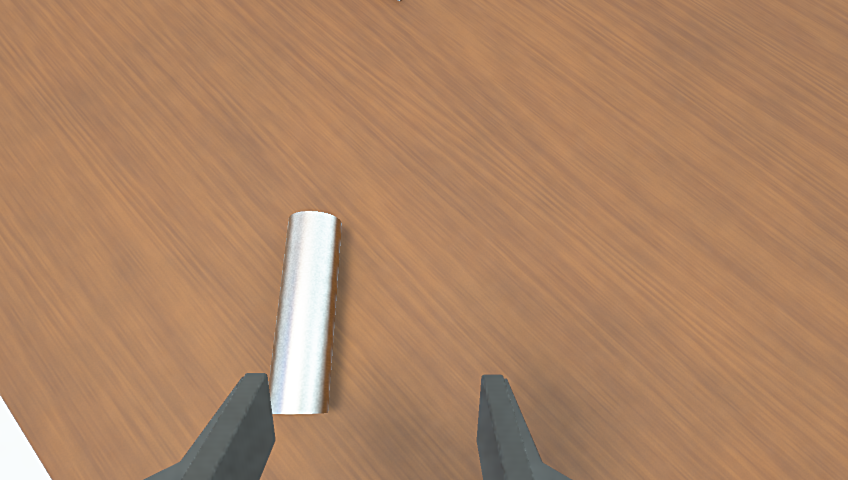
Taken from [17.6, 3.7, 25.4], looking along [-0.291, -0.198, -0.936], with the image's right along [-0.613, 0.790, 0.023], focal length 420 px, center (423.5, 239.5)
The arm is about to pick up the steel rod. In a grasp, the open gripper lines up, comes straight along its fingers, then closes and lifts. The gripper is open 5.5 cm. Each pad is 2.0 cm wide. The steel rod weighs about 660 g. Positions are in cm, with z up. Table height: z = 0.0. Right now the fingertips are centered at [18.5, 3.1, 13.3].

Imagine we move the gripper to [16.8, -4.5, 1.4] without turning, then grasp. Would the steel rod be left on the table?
No.
